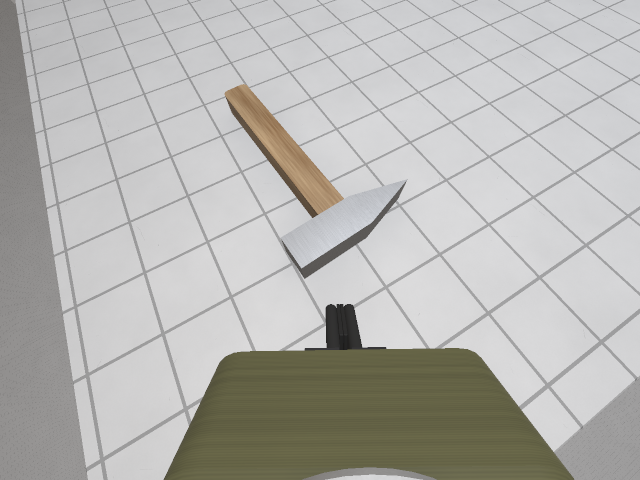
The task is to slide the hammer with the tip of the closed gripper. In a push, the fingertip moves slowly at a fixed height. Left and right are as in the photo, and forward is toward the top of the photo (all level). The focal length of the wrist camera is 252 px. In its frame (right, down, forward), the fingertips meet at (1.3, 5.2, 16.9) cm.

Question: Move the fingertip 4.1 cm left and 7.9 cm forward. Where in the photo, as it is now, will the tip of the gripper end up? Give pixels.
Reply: (285, 214)

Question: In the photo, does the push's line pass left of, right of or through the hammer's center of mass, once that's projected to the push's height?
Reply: Left of it

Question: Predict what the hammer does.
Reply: It slides, and turns clockwise by about 45° (seen from above).

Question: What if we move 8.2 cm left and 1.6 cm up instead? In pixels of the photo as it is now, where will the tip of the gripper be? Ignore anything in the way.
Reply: (208, 314)

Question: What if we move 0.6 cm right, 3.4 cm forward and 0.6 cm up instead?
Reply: (347, 266)

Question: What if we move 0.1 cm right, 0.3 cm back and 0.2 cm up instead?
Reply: (340, 321)

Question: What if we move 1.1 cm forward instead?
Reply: (339, 300)

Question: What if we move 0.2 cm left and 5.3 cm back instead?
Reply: (338, 410)
